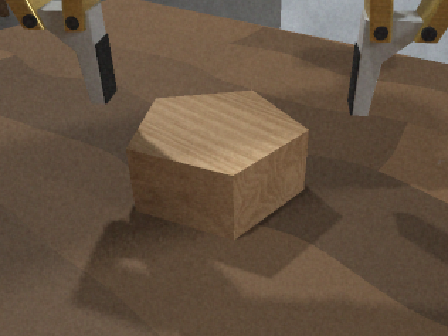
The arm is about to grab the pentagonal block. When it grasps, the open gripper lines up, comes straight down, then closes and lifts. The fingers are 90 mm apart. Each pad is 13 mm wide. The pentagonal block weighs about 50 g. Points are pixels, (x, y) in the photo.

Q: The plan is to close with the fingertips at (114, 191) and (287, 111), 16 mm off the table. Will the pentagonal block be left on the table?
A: No
